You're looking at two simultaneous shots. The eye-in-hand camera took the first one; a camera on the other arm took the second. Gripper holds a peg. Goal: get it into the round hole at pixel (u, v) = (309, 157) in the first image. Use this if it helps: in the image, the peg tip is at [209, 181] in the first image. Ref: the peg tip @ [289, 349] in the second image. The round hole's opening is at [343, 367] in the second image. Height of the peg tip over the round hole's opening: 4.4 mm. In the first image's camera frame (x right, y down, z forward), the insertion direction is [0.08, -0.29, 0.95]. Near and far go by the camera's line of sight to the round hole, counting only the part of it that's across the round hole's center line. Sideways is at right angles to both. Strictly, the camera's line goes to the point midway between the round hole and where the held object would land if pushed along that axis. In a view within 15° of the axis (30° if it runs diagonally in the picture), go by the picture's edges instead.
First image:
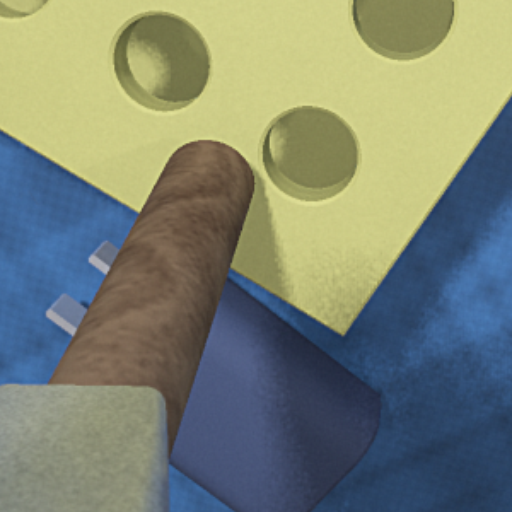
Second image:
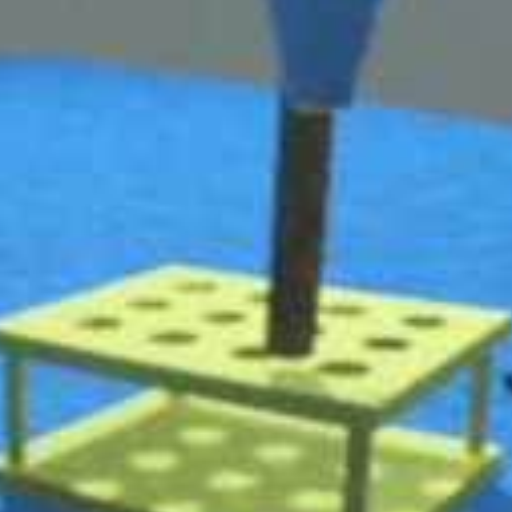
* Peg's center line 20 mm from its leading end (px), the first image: [171, 271]
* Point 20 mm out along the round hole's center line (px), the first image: [283, 213]
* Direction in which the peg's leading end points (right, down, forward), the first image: [0.04, -0.43, 0.90]
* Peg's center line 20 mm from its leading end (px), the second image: [296, 256]
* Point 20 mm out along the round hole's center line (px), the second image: [347, 271]
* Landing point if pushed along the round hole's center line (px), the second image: [288, 370]
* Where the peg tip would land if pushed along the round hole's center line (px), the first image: [217, 170]

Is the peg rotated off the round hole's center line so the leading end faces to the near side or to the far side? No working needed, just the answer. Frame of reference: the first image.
Near side

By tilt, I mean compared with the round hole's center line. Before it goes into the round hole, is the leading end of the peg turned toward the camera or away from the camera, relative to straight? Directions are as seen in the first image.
toward

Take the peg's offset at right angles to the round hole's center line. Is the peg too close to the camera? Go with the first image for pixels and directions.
No.

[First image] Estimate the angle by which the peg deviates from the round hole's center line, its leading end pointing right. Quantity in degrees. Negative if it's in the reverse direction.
-6

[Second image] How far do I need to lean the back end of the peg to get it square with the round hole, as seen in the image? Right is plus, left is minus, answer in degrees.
-3°

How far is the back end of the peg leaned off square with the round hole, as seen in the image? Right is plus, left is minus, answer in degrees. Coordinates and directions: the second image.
3°
